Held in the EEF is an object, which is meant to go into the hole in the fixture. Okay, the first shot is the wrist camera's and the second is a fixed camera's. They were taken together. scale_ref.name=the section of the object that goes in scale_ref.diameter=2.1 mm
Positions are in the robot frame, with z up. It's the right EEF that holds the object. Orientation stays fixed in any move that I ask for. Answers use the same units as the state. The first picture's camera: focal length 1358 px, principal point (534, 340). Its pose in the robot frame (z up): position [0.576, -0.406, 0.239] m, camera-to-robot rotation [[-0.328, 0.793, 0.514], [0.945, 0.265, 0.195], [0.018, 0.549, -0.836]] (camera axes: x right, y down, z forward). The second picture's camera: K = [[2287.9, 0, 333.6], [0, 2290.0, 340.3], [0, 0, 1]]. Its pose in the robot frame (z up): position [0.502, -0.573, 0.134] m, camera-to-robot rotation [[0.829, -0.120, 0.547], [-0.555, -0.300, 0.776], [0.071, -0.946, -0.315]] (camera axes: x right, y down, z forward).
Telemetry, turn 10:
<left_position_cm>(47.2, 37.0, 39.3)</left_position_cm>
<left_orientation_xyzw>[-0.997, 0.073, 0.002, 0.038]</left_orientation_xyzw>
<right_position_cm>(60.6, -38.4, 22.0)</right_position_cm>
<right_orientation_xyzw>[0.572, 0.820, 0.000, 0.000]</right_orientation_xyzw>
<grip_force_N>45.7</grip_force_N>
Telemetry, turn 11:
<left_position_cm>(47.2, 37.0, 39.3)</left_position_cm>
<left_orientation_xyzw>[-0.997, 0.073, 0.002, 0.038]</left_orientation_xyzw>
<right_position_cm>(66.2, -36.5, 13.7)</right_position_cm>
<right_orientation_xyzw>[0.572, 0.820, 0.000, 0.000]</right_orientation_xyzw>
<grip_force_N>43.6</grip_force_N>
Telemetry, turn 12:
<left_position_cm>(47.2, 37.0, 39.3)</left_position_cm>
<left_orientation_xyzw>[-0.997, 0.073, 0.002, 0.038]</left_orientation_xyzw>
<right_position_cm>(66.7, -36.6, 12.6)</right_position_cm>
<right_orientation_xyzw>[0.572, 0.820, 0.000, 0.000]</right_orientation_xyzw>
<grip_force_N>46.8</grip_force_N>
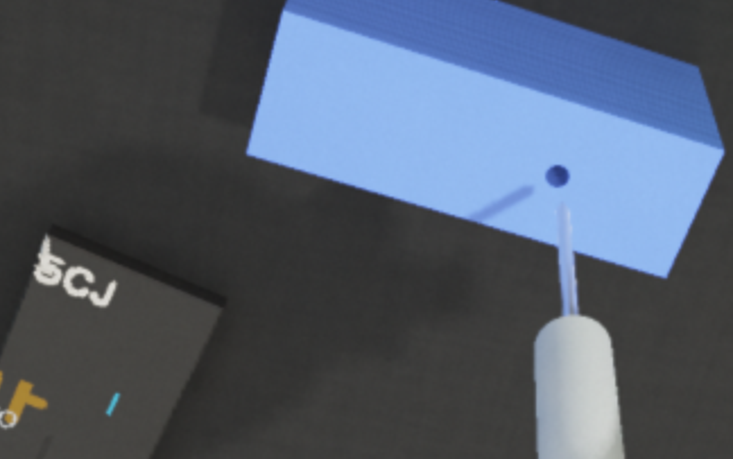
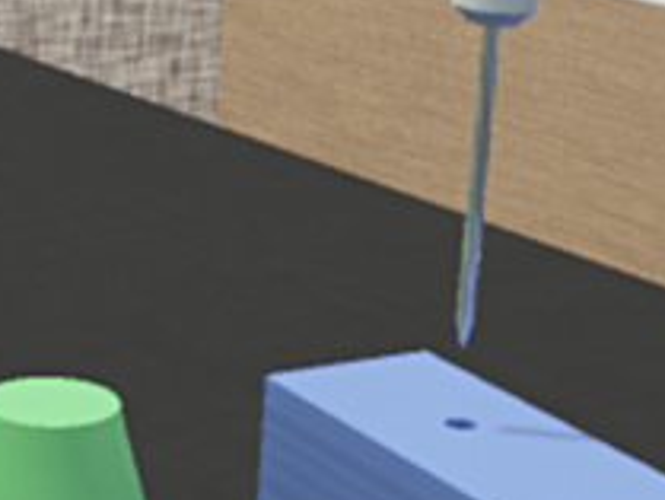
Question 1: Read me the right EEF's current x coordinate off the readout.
66.7 cm

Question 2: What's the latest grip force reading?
46.8 N

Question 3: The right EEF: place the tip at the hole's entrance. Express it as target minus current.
(0.1, 0.0, -1.0)

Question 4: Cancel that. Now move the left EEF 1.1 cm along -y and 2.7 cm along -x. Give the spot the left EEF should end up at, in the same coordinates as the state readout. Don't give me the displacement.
(44.5, 35.9, 39.3)
